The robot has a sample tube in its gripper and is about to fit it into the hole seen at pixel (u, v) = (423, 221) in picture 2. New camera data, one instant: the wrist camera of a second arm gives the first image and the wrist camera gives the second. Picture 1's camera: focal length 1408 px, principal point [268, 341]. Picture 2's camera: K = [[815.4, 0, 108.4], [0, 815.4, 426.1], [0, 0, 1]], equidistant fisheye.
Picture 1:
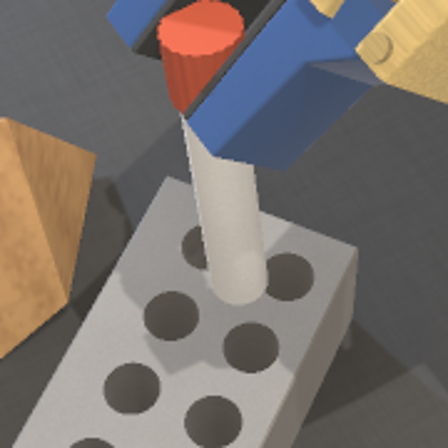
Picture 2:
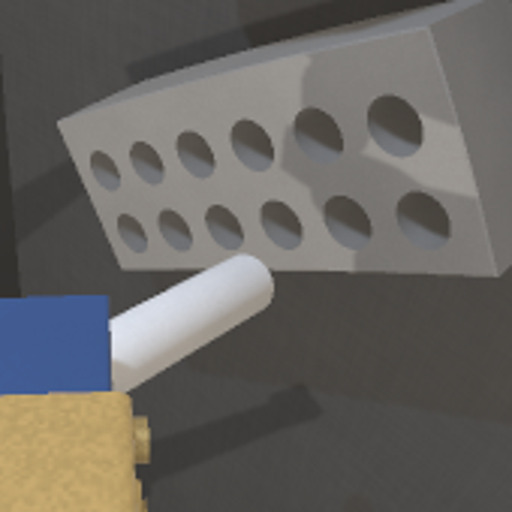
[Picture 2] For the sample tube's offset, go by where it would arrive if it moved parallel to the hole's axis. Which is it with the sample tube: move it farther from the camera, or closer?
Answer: Move it closer to the camera, 18 mm.
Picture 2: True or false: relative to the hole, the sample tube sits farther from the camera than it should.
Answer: True
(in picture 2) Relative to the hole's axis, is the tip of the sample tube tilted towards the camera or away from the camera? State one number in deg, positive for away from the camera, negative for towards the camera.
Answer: 11
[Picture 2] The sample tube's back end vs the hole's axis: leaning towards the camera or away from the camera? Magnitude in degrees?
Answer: Towards, 11 degrees
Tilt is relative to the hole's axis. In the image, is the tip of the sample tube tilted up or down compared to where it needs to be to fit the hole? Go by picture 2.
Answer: down
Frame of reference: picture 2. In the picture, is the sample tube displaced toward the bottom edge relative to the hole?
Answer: No
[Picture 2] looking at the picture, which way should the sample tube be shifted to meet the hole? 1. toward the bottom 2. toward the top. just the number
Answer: 1
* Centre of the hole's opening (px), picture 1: [286, 276]
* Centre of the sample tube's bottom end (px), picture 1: [240, 285]
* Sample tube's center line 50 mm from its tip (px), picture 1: [211, 101]
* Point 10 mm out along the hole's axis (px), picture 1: [287, 254]
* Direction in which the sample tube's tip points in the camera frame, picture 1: [0.08, 0.61, 0.79]
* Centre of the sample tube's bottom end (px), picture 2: [251, 281]
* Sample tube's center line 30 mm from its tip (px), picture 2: [146, 339]
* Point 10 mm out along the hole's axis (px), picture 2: [396, 242]
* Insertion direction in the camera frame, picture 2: [0.74, -0.55, 0.39]
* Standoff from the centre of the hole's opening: 30 mm
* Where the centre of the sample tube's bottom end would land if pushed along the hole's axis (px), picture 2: [340, 217]
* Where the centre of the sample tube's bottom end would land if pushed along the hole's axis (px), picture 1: [243, 350]
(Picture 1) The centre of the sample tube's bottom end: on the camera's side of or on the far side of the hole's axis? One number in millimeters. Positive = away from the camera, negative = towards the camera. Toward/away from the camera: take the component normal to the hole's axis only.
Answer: -19
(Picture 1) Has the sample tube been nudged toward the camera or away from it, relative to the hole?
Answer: Toward it
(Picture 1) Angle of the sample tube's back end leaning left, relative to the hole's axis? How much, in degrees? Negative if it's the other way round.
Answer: 4
